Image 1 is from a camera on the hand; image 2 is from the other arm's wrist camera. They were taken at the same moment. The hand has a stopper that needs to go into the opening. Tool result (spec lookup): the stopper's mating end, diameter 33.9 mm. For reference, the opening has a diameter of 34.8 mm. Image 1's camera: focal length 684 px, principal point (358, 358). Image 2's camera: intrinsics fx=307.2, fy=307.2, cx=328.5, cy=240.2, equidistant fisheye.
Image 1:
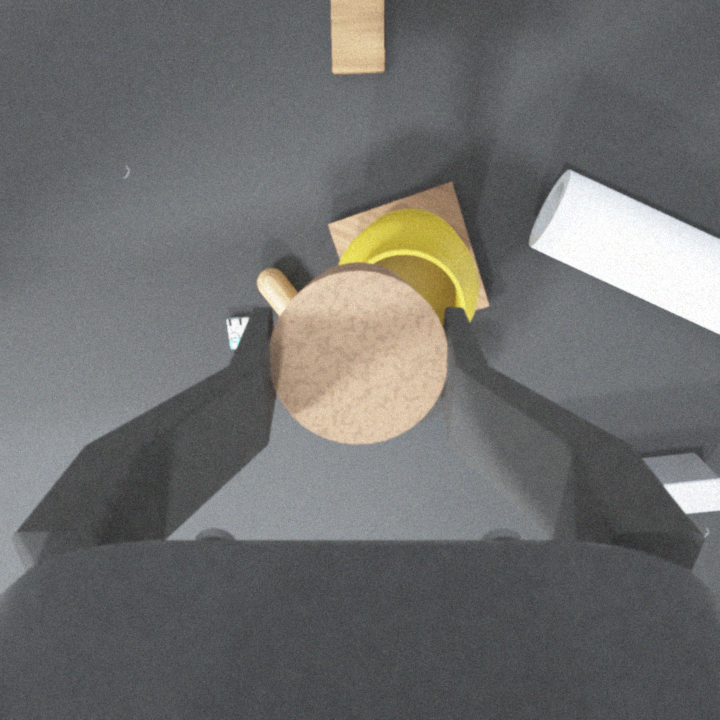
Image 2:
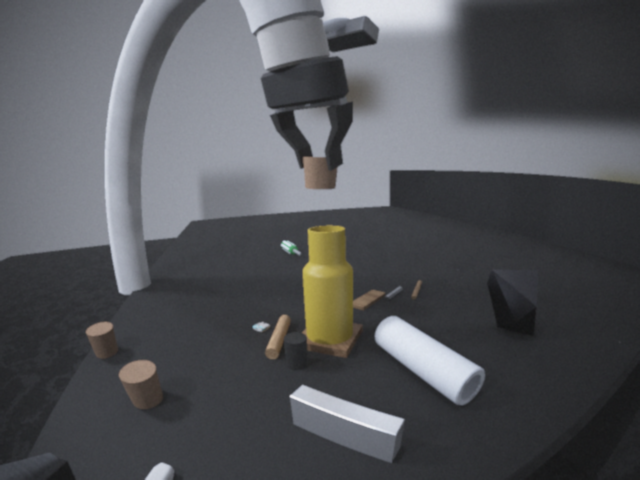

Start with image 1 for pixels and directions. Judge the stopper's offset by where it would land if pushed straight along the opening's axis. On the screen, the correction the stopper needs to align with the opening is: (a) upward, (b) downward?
(b) downward
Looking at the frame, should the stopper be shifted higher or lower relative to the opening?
Lower
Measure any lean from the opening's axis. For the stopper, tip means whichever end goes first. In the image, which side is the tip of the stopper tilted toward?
Left
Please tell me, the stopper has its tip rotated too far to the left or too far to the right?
Too far to the left.
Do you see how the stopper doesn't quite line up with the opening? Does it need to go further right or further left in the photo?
It needs to go further right.
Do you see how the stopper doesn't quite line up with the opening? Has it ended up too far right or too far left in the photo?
It's ended up too far left.
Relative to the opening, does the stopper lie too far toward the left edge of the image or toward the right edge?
It lies too far toward the left edge.
